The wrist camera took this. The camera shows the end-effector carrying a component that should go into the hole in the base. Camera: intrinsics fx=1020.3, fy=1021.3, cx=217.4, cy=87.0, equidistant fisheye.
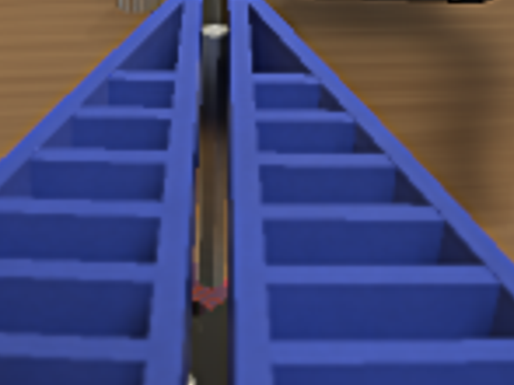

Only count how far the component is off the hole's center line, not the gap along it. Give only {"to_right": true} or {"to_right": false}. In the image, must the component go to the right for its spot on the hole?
{"to_right": false}
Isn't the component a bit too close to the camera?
No
